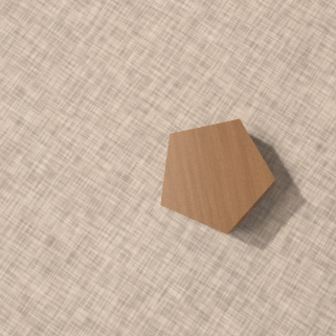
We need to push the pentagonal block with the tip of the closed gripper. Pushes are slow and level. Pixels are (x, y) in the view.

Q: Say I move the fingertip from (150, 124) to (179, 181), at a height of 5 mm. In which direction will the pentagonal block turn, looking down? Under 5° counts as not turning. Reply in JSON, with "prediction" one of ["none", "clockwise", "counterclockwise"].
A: {"prediction": "counterclockwise"}

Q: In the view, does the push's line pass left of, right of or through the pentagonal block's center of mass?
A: Left of it

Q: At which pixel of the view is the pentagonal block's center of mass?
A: (218, 176)

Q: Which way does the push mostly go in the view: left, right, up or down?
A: down
